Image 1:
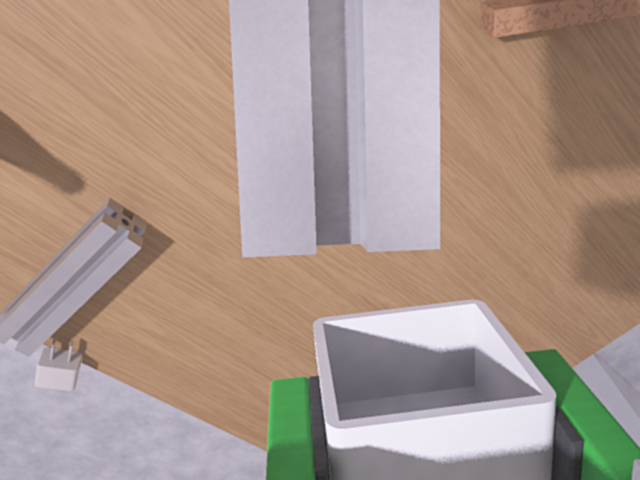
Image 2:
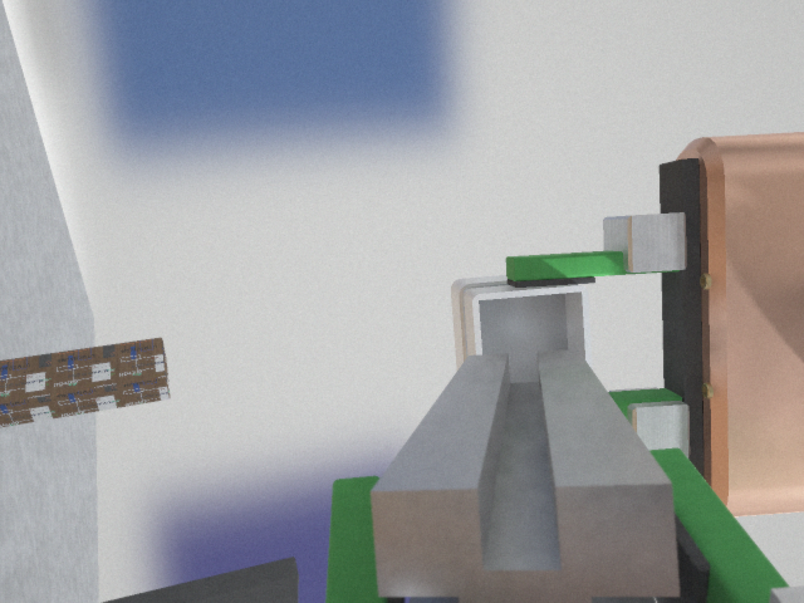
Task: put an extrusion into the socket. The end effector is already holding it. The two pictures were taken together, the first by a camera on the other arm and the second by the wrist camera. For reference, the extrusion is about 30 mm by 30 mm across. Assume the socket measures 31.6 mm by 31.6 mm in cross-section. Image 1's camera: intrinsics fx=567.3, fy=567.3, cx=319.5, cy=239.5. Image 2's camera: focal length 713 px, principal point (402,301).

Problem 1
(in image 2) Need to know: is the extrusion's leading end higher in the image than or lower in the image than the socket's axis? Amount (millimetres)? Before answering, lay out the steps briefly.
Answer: Leading end at (526,405), socket at (533,347)
Gap along the axis ≈ 20.6 mm
Pushed straight in, it lands at (512,389)
Its miss has a component of 42.1 px toward the bottom of the picture
Scale that way ≈ 3.22 px/mm
Offset = 42.1 / 3.22 = 13.1 mm
Final answer: lower, 13.1 mm

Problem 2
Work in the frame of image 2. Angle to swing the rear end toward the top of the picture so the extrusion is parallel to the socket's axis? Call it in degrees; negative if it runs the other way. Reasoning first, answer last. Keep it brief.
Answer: Leading end at (526,405)
50 mm back along its center line: (526,448)
If it were straight, that would be at (576,463)
The difference has a component of 13.9 px toward the top of the picture
At about 4.66 px/mm, that's 13.9 / 4.66 = 3.0 mm
Its rear end leans asin(3.0 / 50) = 3° that way, so its leading end points toward the bottom of the picture
Final answer: -3

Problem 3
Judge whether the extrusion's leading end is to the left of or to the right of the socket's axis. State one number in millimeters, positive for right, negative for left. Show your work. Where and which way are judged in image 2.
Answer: Leading end at (526,405), socket at (533,347)
Gap along the axis ≈ 20.6 mm
Pushed straight in, it lands at (512,389)
Its miss has a component of 20.8 px left
Scale that way ≈ 3.24 px/mm
Offset = 20.8 / 3.24 = 6.4 mm
Final answer: -6.4

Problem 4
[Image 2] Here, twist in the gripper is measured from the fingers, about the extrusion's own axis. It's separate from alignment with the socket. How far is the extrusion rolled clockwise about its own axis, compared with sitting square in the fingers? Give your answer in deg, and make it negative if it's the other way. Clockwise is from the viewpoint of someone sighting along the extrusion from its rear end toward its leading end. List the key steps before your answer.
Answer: Across its leading end, its midline runs from (472,408) to (581,403)
Square in the fingers, that would run from (472,408) to (581,402)
So it's rolled about 0°
Final answer: 0

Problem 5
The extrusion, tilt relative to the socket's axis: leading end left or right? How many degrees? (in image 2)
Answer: right, 12 deg

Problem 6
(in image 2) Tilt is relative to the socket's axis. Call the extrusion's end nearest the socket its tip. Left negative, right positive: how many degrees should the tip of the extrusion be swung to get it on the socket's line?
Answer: -12°

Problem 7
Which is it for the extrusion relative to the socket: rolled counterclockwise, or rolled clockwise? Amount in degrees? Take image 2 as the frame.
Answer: 0 deg
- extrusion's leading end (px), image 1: (333,239)
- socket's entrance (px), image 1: (417,353)
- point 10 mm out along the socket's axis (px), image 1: (415,303)
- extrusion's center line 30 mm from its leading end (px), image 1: (328,64)
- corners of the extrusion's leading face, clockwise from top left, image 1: (253,232), (400,226), (440,248), (242,257)
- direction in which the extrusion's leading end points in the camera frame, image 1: [0.03, 0.99, 0.14]
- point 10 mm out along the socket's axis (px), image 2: (541,352)
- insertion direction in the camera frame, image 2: [-0.04, -0.10, 0.99]
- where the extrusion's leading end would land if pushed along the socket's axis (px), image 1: (343,340)

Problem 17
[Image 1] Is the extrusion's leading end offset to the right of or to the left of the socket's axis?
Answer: left

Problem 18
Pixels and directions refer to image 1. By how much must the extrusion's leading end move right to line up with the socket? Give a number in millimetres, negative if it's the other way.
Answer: +13.4

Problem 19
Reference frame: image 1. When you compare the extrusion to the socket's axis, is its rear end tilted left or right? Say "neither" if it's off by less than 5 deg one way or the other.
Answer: neither

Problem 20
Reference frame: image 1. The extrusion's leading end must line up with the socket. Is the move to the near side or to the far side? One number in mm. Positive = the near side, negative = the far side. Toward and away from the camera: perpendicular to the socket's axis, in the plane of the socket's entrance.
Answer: +5.7
